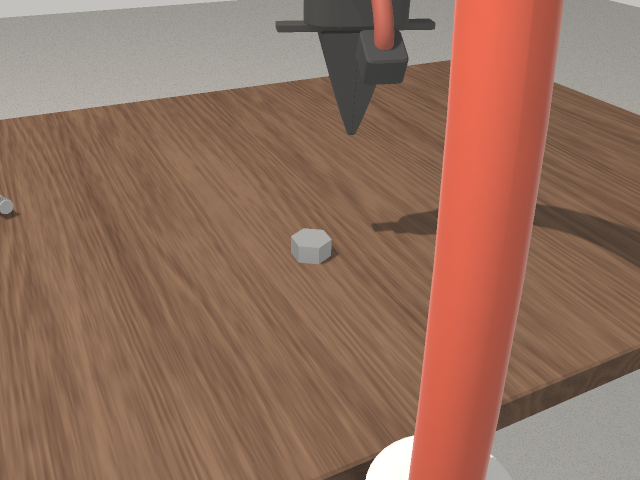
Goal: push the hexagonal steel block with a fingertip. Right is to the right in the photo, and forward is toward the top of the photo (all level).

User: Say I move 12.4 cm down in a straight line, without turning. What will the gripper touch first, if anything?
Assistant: The table
